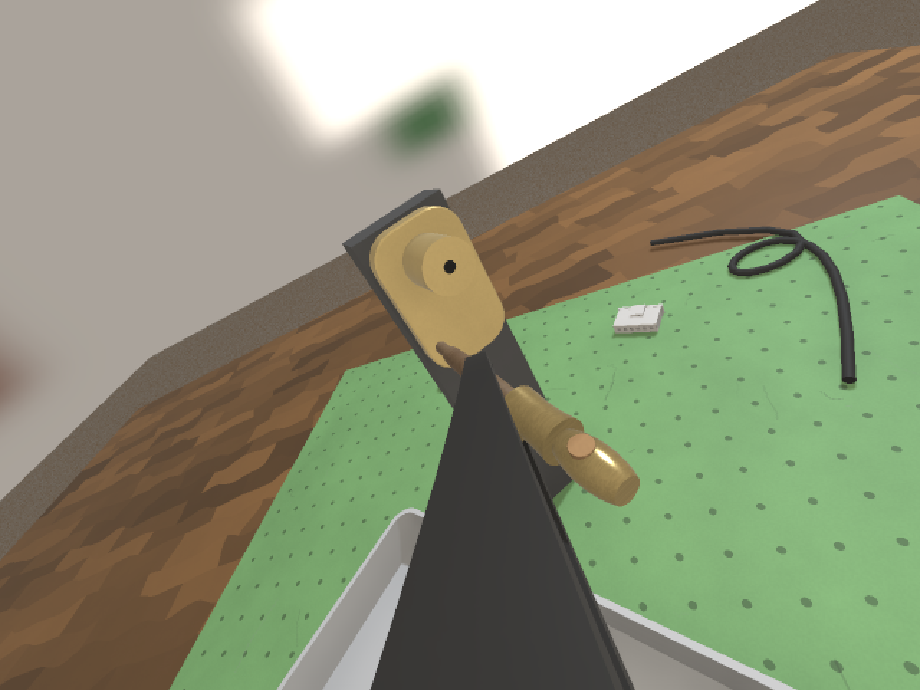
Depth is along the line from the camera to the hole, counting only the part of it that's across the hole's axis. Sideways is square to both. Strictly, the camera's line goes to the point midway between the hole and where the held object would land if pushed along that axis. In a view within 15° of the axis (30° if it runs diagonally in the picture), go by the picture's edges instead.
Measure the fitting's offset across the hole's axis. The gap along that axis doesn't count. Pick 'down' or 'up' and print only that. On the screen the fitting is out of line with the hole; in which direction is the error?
down

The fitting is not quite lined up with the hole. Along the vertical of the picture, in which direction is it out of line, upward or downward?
Downward

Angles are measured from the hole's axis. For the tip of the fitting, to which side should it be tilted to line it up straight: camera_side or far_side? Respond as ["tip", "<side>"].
["tip", "far_side"]

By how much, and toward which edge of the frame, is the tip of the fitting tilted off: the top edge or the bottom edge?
2° toward the top edge

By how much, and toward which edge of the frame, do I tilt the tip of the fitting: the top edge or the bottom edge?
2° toward the bottom edge

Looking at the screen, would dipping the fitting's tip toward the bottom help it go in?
Yes
